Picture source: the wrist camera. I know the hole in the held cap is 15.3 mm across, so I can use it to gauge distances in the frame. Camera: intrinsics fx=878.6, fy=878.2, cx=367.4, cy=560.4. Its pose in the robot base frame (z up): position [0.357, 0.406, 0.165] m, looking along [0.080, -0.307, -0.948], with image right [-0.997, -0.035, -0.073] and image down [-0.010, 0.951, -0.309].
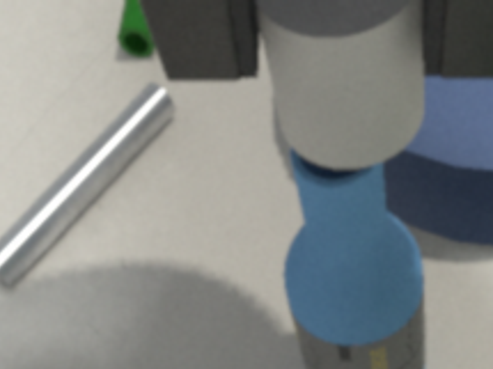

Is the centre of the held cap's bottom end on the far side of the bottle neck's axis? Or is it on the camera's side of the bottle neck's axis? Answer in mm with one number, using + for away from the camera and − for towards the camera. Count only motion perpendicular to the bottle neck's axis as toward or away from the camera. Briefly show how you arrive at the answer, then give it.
Lower end at (351, 111), bottle neck at (335, 149)
Gap along the axis ≈ 7.3 mm
Pushed straight on, it lands at (356, 150)
Its miss has a component of 4.9 px towards the camera
Scale that way ≈ 5.47 px/mm
Offset = 4.9 / 5.47 = 0.9 mm
Final answer: -0.9
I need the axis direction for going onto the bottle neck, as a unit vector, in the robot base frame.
[0.00, 0.00, -1.00]
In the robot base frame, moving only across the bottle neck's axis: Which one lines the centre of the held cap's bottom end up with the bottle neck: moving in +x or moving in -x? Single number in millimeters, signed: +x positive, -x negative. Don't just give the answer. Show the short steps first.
Move right ≈ -3.0 mm, along [-0.99, -0.15, 0.00]
Move away from the camera ≈ 0.9 mm, along [0.15, -0.99, 0.00]
x: -3.0 × -0.99 + 0.9 × 0.15 = 3.1 mm
Final answer: +3.1
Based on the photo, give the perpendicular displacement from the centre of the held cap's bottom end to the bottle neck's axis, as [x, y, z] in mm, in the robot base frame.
[3.1, -0.4, 0.0]
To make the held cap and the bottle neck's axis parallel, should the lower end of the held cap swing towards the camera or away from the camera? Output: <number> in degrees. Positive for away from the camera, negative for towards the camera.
0
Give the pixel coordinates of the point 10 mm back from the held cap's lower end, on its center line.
(344, 49)
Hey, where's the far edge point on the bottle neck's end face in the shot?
(330, 113)
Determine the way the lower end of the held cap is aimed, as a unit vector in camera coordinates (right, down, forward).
[0.07, 0.31, 0.95]
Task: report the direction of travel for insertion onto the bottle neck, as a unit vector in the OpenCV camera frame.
[0.07, 0.31, 0.95]
